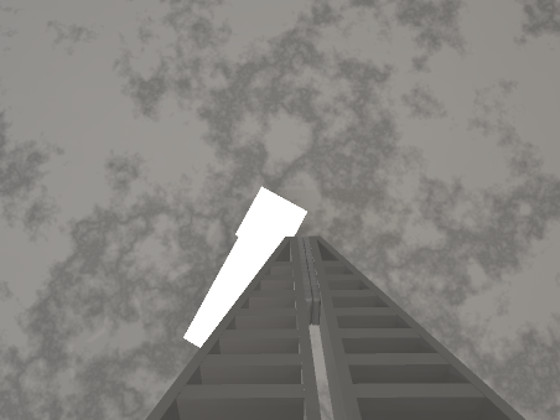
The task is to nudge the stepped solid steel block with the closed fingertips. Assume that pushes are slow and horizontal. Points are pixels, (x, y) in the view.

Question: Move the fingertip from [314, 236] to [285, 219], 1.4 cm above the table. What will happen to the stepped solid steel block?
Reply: It slides, and turns counterclockwise by about 15° (seen from above).

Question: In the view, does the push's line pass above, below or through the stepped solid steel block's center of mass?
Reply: Above it

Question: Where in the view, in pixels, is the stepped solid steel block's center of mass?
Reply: [258, 244]
